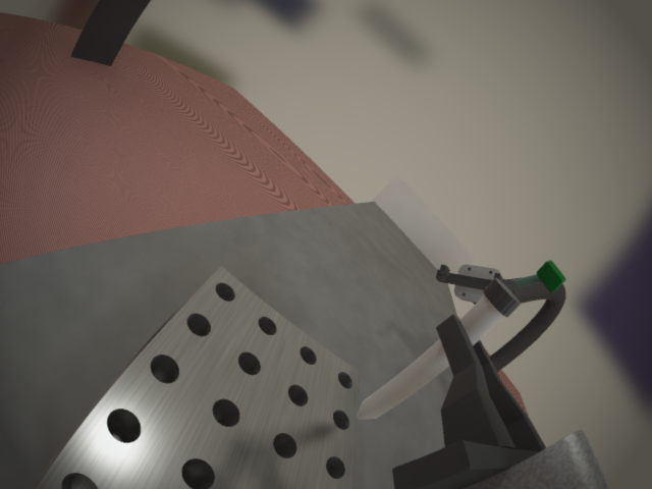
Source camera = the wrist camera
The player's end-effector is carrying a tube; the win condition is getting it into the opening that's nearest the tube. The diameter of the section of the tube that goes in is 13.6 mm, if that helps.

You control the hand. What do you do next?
Tilt the tube's rear end 6° toward the bottom of the picture and 7° away from the viewer, pivoting on its tip. Shift the tube 3.0 mm toward the top of the picture and 2.7 mm toward the viewer. Then guide it straight in.

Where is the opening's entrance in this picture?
(341, 419)

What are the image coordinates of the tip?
(358, 416)

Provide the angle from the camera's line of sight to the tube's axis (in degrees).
46°

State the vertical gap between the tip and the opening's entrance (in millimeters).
10.8 mm

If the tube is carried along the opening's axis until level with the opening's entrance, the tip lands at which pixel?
(345, 422)

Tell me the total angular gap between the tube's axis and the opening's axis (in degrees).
9°
